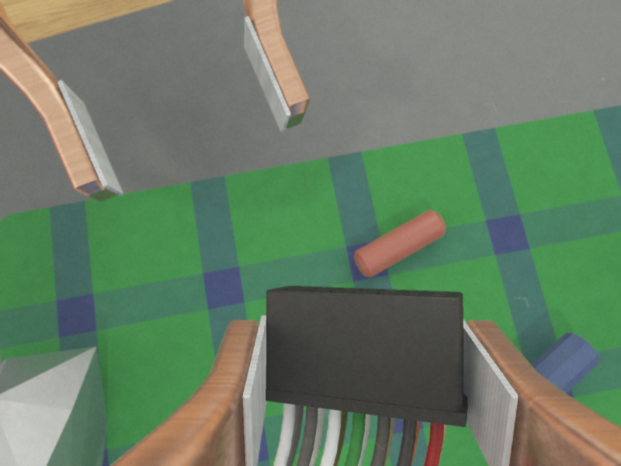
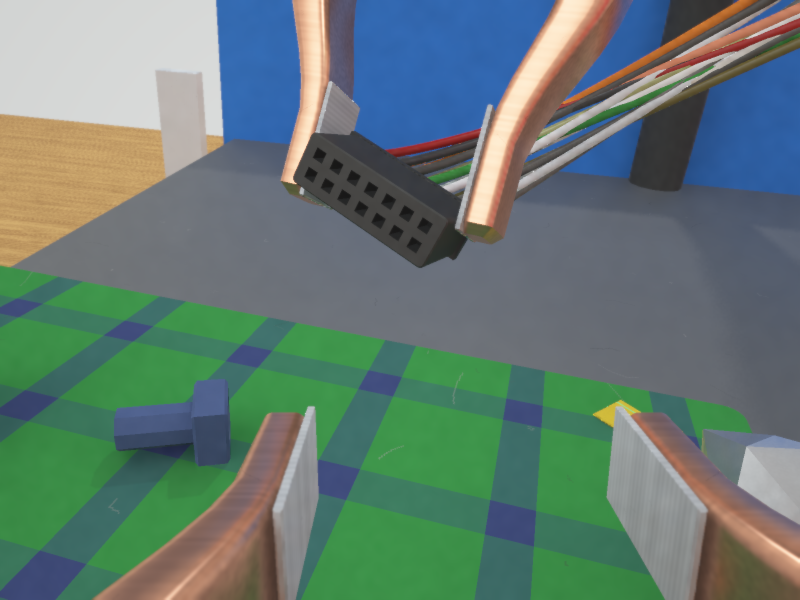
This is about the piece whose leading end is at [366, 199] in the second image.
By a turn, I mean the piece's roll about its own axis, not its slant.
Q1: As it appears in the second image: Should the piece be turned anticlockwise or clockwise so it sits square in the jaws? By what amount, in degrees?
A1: Anticlockwise, 20 degrees
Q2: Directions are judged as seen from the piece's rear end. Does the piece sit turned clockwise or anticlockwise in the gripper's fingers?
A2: Anticlockwise
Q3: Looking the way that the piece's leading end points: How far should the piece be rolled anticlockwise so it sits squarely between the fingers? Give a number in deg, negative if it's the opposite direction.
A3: -20
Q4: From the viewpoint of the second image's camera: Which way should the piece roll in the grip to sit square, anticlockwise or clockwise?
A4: Anticlockwise
